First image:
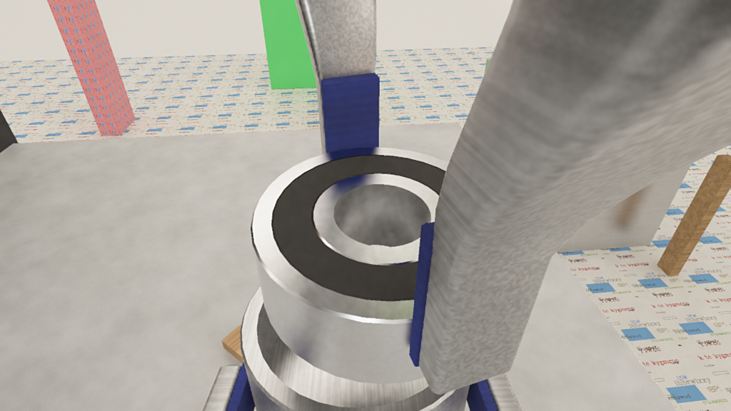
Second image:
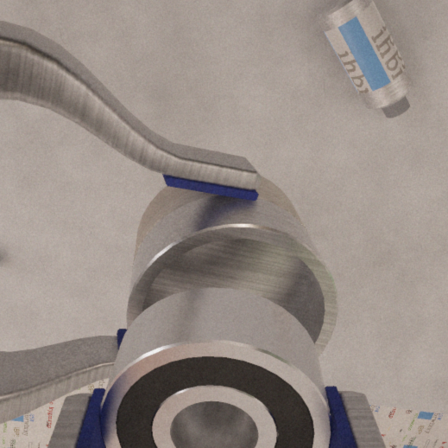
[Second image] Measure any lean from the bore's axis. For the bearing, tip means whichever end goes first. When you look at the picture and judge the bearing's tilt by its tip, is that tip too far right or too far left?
The tip is too far right.
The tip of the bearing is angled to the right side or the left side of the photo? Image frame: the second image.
It is angled to the right side.
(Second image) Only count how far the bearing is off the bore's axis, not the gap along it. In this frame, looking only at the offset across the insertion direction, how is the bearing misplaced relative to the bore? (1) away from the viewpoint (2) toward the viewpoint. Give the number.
1
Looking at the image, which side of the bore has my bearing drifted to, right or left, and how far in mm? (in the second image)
Left, 4.5 mm
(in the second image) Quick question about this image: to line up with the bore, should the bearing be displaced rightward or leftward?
It should be displaced rightward.
